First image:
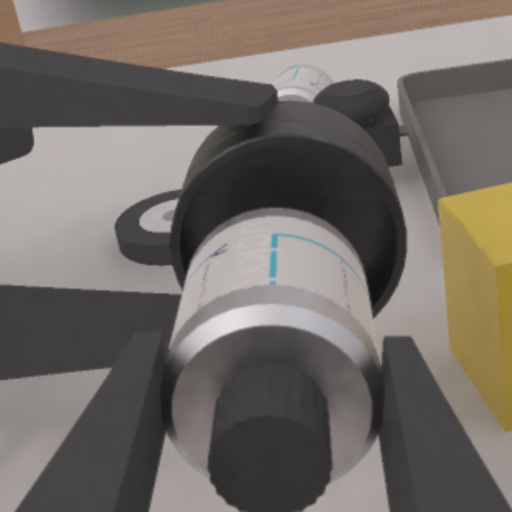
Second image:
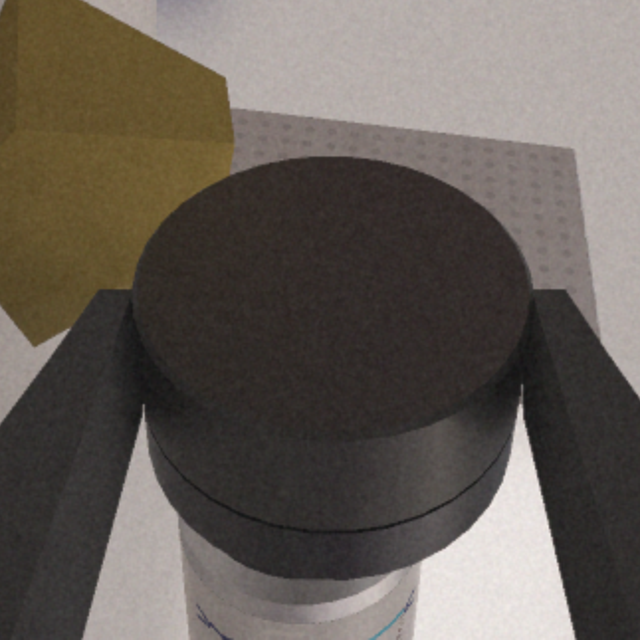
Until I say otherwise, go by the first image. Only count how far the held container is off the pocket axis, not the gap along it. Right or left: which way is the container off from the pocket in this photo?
It's off to the left.

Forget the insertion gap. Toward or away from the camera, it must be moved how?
Toward the camera
